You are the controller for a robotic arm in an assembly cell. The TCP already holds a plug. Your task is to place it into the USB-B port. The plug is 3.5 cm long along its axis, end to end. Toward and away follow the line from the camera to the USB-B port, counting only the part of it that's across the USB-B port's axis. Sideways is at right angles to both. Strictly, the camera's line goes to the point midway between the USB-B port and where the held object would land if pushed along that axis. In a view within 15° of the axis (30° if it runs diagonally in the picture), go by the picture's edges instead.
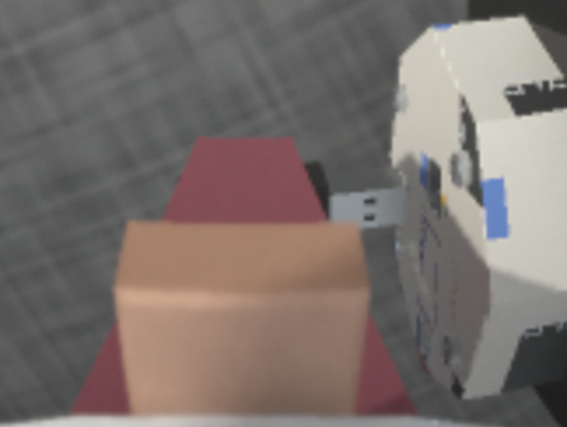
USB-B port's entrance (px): [434, 185]
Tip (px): [400, 191]
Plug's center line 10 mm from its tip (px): [338, 198]
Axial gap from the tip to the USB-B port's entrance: 5.7 mm
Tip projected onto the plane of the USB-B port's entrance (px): [435, 187]
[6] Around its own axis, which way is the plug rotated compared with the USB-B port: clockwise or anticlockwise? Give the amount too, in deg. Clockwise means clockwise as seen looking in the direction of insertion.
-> Unclear from this view: probably between 43 degrees clockwise and 8 degrees clockwise. I'd look again from closer, or from another side.
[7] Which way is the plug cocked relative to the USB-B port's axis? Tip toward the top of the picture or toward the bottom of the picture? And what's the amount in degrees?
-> Up, 2 degrees
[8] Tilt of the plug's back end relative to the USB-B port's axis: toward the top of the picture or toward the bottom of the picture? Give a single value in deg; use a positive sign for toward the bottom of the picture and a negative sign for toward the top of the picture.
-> 2
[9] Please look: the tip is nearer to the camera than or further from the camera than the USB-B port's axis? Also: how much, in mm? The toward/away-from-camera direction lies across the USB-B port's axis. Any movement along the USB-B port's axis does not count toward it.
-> Can't tell exactly from this view: somewhere between 5.0 mm nearer and 6.0 mm further. A closer look or another angle would help.
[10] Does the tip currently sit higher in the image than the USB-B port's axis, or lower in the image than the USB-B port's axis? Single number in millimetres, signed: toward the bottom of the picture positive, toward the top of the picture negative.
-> 0.4
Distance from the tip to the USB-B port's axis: 1.1 mm
